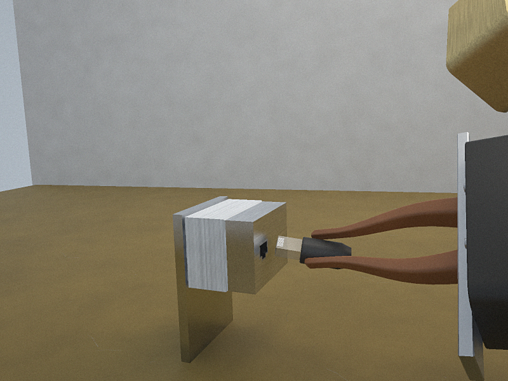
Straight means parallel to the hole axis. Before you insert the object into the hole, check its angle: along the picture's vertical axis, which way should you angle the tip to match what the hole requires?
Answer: Down

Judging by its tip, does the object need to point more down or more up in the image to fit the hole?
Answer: down

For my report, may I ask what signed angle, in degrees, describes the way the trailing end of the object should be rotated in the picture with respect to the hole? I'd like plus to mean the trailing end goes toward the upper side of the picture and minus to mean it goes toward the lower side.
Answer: +5°

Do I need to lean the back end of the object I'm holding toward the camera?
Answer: Yes.

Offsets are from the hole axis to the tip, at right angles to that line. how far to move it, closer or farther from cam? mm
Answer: closer, 10.2 mm

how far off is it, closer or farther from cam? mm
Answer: farther, 10.2 mm

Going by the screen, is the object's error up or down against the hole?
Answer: The error is up on the screen.

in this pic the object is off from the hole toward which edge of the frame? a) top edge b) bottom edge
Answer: a

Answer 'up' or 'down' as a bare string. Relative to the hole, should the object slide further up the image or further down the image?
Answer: down
